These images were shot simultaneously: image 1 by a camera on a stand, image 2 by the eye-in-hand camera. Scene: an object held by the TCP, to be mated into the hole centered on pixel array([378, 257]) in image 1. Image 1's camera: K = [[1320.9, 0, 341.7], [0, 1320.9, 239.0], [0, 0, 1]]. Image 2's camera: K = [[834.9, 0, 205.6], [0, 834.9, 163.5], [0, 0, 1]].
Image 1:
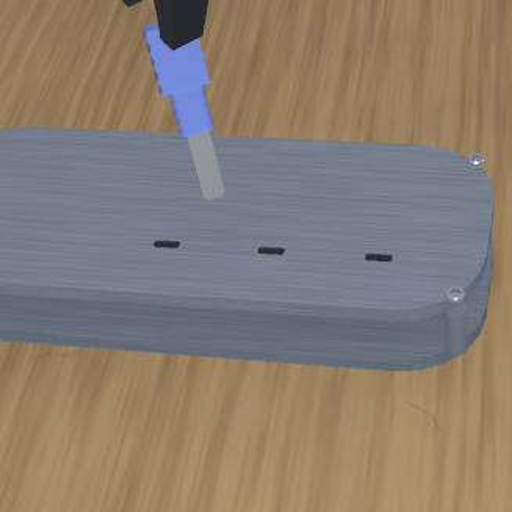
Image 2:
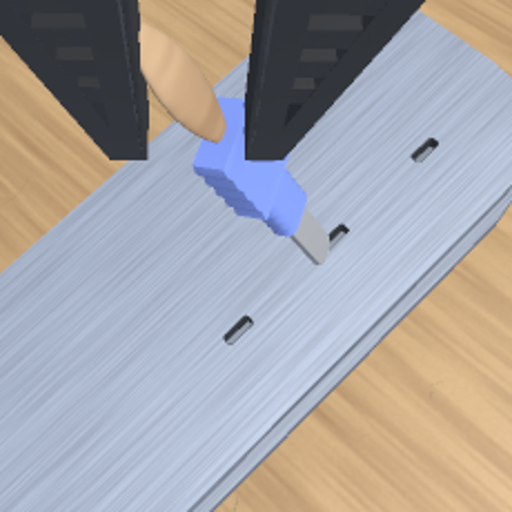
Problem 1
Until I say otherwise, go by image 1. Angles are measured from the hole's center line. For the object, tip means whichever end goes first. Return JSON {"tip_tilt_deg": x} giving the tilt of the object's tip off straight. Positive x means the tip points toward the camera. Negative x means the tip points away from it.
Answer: {"tip_tilt_deg": 15}
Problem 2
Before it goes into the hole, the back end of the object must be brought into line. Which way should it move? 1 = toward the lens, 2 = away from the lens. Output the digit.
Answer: 1
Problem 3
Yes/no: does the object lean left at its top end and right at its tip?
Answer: yes
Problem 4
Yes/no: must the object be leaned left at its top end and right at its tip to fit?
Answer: no
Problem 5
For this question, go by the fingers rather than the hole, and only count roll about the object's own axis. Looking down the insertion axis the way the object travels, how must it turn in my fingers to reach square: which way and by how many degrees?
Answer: Counterclockwise, 21 degrees
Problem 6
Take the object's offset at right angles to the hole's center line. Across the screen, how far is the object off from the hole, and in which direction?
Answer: 33.9 mm to the left
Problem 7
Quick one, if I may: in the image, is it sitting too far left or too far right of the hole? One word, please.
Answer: left
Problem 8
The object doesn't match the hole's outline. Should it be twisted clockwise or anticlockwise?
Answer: clockwise
